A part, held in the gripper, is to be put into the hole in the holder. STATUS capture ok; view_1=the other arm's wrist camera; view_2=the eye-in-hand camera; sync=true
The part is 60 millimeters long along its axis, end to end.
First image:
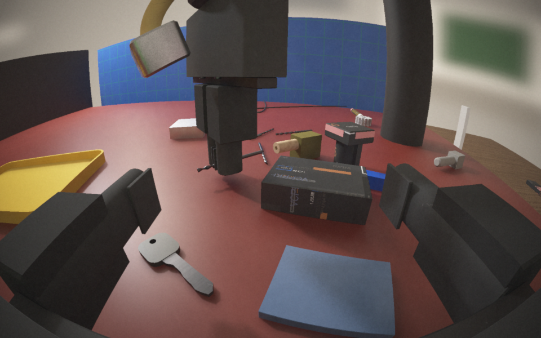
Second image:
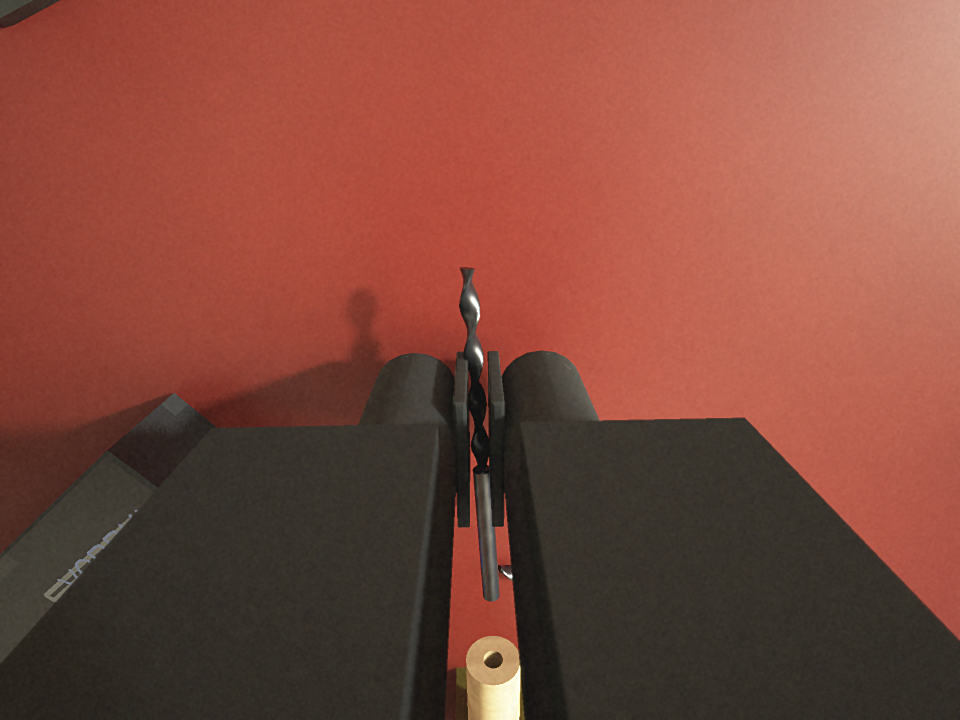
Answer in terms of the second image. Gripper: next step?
Tilt the part's rear end 3° to the right and 3° toward the viewer, pivoting on its leading end. Move the part 1 mm toward the viewer. Then push it straight in.
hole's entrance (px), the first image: x=276, y=148
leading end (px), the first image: x=261, y=151
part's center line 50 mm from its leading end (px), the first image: x=208, y=167
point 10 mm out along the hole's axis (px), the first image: x=266, y=149
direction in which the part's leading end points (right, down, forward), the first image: [0.80, -0.27, 0.53]
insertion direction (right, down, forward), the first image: [0.83, -0.21, 0.51]
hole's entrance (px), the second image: x=493, y=659
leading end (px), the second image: x=491, y=596
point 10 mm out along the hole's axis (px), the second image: x=492, y=621
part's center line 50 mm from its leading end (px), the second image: x=471, y=332
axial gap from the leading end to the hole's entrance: 15 mm
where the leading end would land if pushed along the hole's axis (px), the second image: x=492, y=656
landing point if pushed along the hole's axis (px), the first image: x=276, y=148

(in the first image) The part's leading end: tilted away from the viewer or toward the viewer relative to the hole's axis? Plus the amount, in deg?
away, 2°

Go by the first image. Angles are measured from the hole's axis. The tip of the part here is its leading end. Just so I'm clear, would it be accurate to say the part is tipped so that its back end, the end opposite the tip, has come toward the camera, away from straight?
Yes
